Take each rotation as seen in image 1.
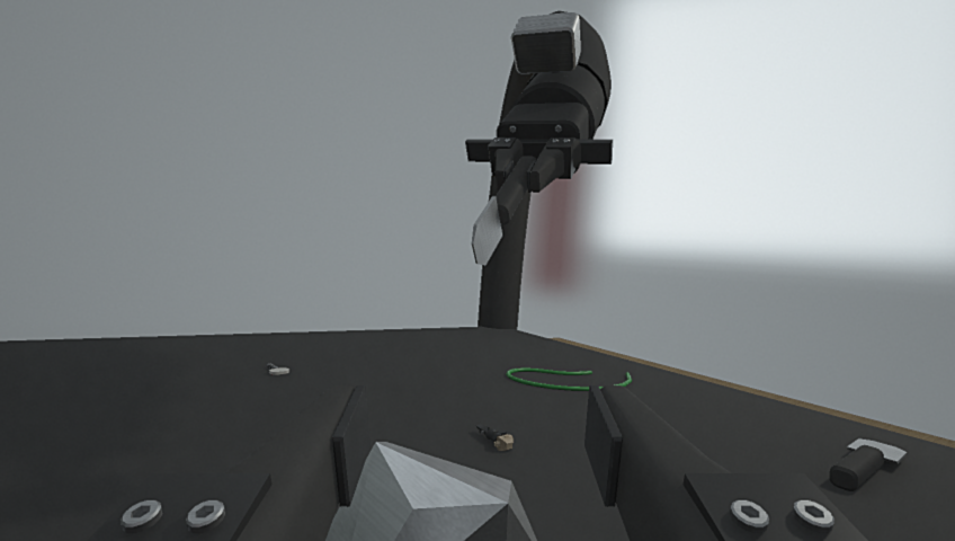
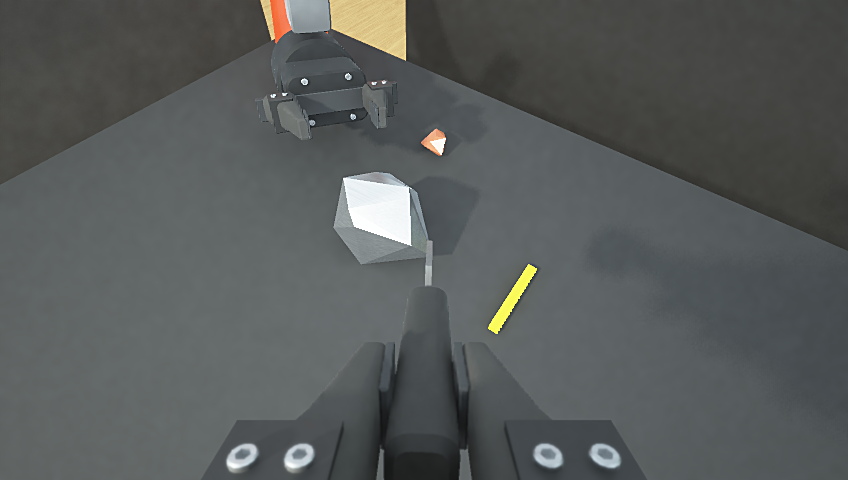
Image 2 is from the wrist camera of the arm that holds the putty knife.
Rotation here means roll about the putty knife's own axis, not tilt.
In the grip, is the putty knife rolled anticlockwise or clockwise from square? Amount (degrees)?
2° anticlockwise
